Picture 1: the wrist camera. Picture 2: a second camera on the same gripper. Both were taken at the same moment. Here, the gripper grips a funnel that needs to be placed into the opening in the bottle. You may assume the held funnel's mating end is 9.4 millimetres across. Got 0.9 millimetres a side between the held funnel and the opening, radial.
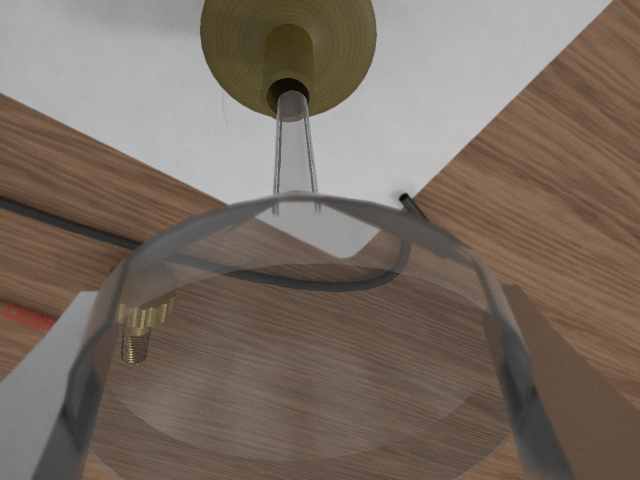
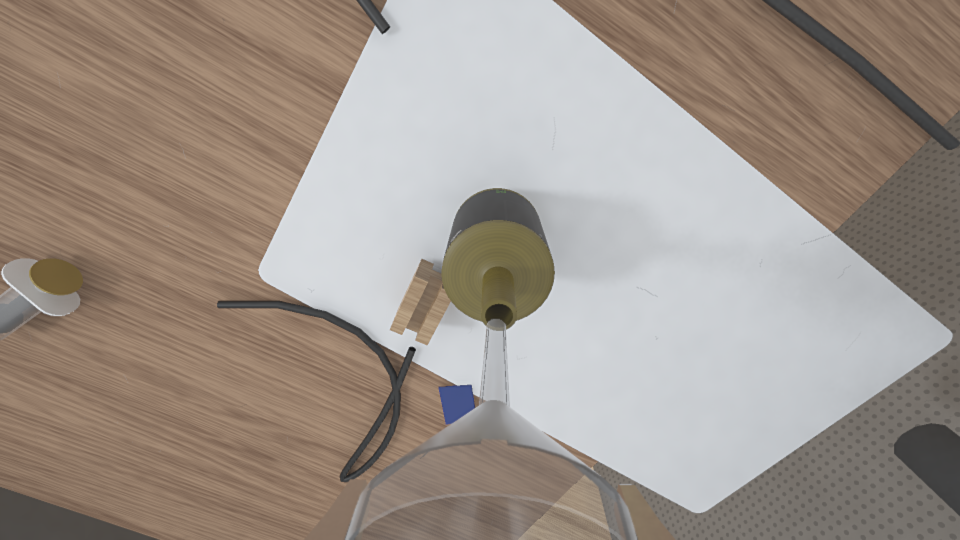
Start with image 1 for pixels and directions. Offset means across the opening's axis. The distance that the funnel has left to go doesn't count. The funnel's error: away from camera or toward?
Toward the camera.
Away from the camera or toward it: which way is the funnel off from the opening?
toward
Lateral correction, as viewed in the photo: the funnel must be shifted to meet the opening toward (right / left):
Left
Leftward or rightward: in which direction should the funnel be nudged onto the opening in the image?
Leftward
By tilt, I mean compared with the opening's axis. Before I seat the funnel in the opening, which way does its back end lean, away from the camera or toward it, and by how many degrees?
Toward the camera, by 2 degrees.
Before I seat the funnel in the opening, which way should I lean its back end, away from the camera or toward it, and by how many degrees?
Away from the camera, by 2 degrees.
